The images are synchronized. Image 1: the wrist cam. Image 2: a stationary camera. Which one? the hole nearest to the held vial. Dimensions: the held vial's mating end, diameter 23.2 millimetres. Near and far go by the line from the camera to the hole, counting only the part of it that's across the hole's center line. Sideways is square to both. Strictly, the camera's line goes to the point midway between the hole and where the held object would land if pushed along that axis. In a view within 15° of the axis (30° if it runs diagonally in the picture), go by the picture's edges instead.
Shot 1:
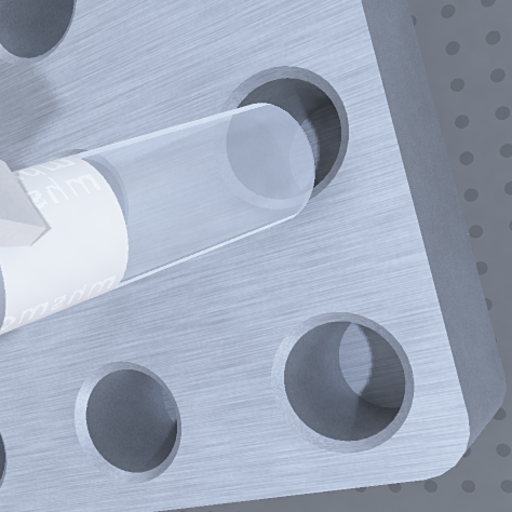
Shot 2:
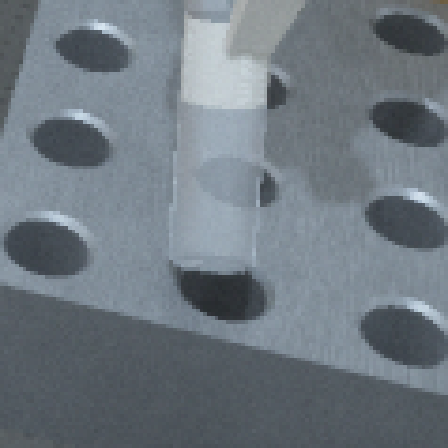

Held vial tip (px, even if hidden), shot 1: (269, 162)
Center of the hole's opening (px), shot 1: (278, 138)
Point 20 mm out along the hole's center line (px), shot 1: (239, 128)
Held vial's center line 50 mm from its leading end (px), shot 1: (63, 232)
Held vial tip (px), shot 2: (211, 264)
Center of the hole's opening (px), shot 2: (224, 286)
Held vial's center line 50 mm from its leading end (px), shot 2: (223, 86)
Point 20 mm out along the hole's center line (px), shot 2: (240, 232)
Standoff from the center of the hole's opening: 6 mm
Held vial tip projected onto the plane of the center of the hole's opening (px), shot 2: (206, 279)
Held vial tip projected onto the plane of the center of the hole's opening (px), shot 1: (280, 164)
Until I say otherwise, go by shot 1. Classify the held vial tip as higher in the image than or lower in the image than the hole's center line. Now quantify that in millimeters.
Lower, 5 mm
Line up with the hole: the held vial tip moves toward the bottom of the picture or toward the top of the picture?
Up
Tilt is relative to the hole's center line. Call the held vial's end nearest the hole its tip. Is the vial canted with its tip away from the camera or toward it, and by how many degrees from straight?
Tip toward the camera, 17.9°
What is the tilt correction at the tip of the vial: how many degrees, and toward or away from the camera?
17.9° away from the camera
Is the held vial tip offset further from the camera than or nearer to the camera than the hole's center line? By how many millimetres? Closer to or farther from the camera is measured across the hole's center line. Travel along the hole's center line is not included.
Nearer, 2 mm
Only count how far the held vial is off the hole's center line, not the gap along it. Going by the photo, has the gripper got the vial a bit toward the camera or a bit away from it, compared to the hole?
A bit toward the camera, 2 mm.
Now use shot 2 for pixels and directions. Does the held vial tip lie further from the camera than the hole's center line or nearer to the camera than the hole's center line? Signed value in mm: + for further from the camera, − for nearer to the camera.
0
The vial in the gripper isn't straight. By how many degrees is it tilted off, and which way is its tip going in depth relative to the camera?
24.9°, tip toward the camera
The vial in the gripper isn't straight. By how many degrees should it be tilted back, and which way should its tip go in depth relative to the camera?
24.9°, tip away from the camera
